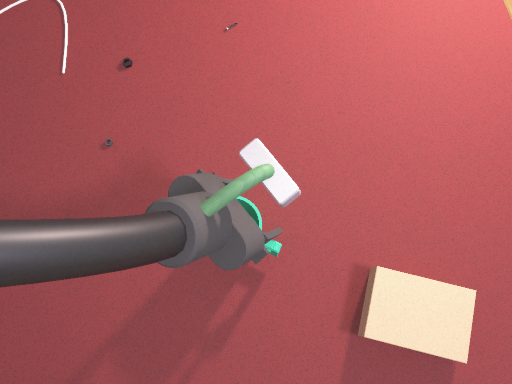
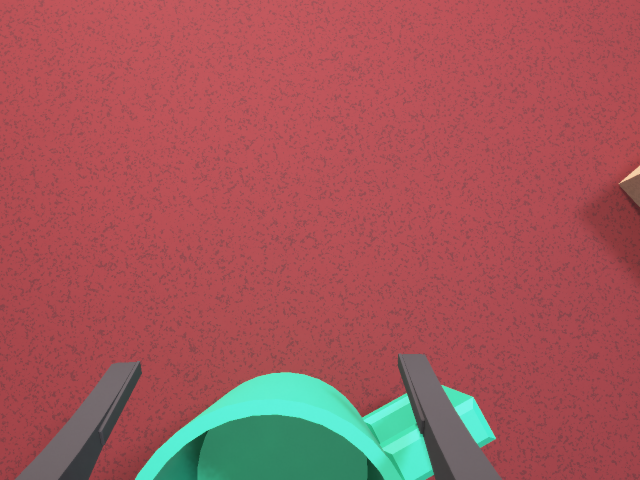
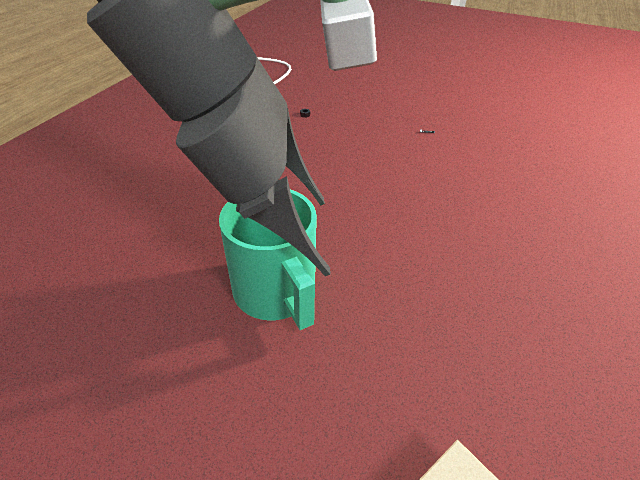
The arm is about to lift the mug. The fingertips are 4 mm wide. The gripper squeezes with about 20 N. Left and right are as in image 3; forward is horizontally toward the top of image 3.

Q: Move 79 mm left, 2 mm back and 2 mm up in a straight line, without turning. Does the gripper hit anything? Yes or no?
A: Yes
